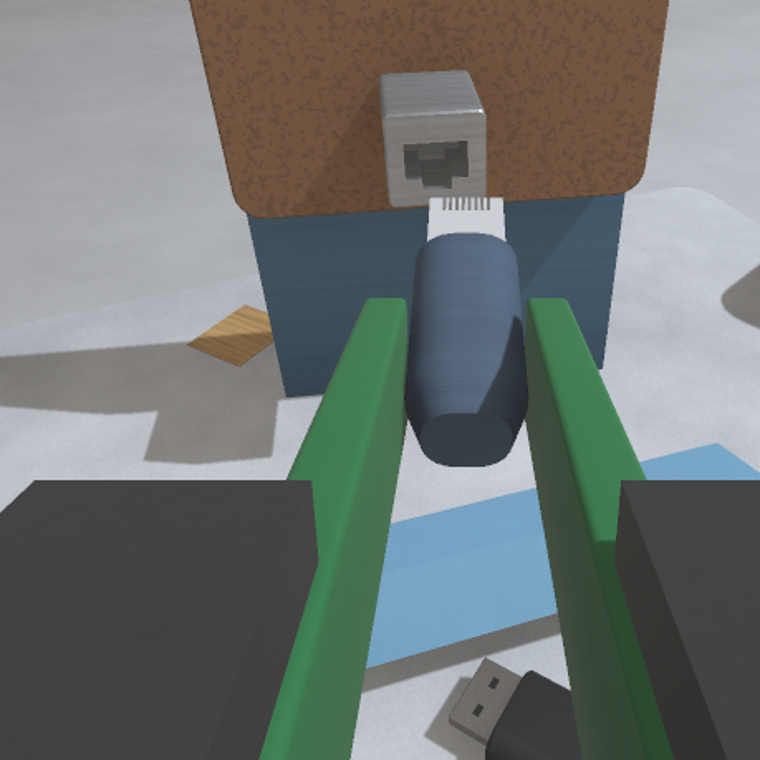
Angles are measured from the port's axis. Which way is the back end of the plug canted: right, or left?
It's canted left.

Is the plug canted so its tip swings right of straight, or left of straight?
Right

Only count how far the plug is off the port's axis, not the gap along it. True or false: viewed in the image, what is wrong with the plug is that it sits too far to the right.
True

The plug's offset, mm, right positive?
2.9 mm

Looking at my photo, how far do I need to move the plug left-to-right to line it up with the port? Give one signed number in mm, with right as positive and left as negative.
-2.9 mm

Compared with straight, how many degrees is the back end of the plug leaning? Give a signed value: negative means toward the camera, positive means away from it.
+4°

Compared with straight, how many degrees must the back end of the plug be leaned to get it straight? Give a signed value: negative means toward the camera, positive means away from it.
-4°

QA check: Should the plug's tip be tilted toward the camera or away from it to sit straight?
The tip should be tilted 4° away from the camera.

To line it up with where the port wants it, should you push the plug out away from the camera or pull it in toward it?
Push out

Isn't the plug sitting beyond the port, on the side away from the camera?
No

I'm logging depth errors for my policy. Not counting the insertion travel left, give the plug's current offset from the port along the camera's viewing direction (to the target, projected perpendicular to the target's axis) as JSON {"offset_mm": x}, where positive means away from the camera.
{"offset_mm": -1.5}
